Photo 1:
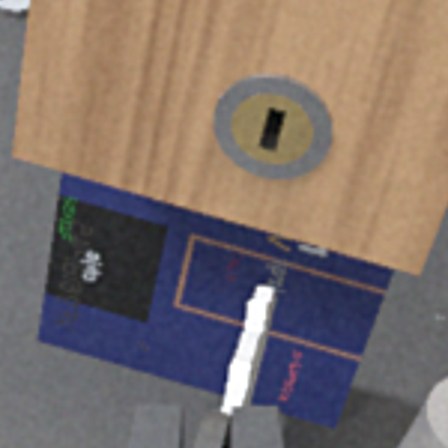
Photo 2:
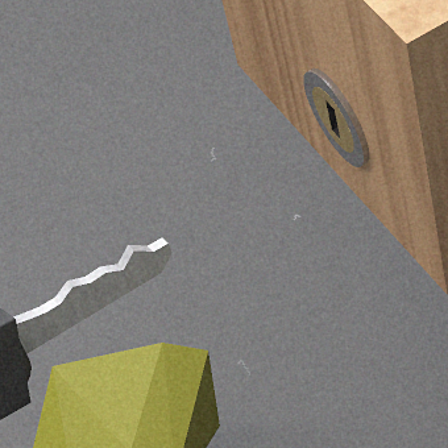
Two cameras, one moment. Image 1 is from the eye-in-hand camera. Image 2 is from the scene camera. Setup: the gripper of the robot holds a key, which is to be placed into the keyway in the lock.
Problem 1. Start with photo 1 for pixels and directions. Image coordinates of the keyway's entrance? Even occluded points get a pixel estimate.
(272, 129)
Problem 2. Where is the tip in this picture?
(265, 293)
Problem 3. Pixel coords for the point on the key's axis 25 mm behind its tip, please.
(232, 416)
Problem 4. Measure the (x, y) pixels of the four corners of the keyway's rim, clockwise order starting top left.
(268, 106), (286, 111), (275, 152), (258, 147)
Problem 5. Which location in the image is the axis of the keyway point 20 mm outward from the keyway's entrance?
(248, 203)
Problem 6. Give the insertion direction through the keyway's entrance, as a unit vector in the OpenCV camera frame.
[0.21, -0.69, 0.70]
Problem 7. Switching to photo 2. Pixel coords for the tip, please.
(167, 245)
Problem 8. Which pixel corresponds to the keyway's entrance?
(333, 119)
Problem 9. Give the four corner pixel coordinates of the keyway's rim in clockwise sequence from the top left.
(325, 99), (334, 109), (340, 139), (332, 130)
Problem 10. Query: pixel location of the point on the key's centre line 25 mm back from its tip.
(44, 318)
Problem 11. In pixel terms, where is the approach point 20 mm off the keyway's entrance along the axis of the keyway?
(240, 172)
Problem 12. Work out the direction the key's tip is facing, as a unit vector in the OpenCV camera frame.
[0.80, -0.53, 0.30]
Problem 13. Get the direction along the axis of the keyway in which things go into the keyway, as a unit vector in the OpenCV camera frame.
[0.81, -0.51, 0.30]
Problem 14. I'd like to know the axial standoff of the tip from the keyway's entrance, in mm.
39.1 mm
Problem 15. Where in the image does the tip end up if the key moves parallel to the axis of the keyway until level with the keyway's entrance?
(352, 139)
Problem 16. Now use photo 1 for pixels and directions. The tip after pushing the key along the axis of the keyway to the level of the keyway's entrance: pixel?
(310, 138)
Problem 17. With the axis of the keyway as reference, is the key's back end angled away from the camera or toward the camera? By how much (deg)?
away, 1°
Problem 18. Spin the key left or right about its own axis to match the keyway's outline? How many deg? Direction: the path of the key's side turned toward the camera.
right, 12°
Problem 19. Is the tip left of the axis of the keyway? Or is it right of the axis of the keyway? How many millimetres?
right, 6.4 mm
